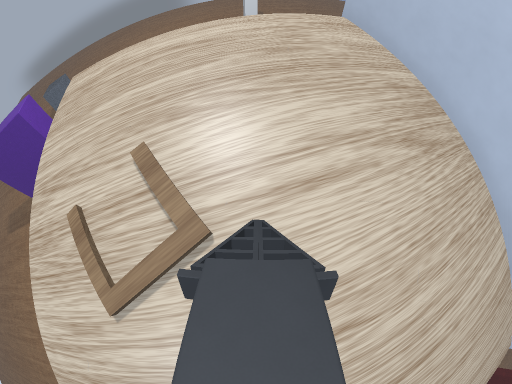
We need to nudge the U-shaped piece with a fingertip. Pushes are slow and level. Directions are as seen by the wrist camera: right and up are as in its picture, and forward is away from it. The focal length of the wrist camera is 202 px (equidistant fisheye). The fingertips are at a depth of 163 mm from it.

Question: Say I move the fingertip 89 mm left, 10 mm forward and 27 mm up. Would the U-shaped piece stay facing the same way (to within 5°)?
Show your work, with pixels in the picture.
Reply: The push goes from (257, 225) to (161, 193).
In the picture, it goes mostly left.
The center of mass is at (128, 235).
The push's line passes above the center of mass.
Pushing left, above the center of mass, turns it counterclockwise.
Answer: No
